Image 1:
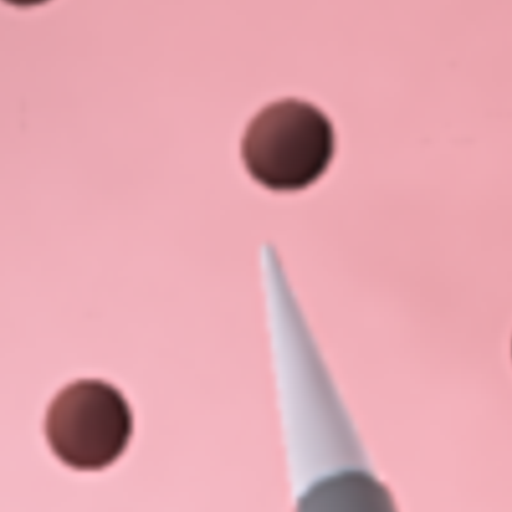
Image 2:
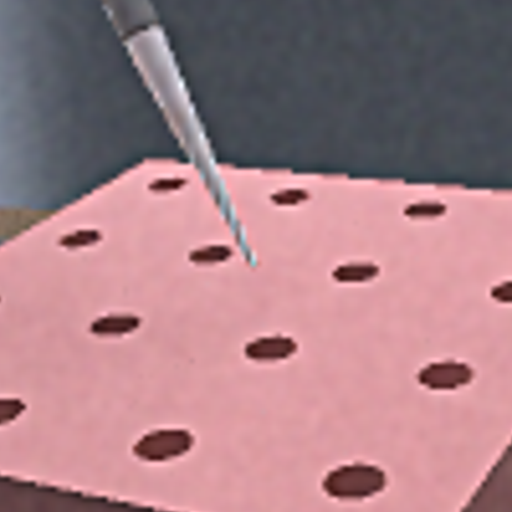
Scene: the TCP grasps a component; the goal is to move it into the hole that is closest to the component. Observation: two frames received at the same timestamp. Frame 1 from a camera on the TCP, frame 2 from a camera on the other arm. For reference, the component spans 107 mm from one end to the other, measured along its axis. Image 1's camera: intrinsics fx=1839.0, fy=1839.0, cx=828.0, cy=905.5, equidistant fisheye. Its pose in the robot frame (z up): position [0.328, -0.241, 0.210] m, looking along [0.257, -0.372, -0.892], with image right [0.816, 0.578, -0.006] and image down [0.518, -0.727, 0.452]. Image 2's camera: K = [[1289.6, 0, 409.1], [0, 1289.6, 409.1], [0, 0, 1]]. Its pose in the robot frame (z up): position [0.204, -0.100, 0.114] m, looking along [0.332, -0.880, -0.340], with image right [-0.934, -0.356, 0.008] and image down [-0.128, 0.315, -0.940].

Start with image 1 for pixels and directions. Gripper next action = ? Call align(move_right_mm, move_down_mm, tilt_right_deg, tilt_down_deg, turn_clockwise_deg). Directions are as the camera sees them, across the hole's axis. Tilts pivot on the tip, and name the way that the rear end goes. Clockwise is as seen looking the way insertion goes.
align(0.2, -9.5, -15, -28, 0)
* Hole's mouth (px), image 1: (288, 145)
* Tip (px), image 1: (267, 249)
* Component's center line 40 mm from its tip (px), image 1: (342, 507)
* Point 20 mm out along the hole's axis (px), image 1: (243, 121)
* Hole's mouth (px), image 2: (270, 348)
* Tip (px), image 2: (254, 267)
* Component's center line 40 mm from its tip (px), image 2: (143, 37)
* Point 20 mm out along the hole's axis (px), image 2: (253, 230)
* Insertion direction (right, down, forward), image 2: [0.07, 0.86, 0.50]
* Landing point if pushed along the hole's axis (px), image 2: (262, 323)
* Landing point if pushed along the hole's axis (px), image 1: (288, 253)
